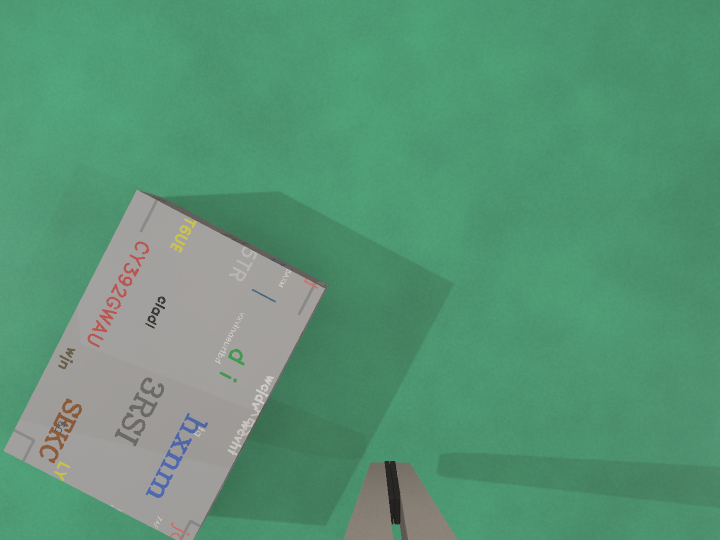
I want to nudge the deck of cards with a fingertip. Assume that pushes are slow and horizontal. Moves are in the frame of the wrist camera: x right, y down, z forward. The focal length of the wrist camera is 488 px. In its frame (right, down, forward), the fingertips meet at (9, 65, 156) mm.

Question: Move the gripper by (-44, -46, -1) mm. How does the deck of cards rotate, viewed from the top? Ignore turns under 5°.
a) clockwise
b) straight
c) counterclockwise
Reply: c
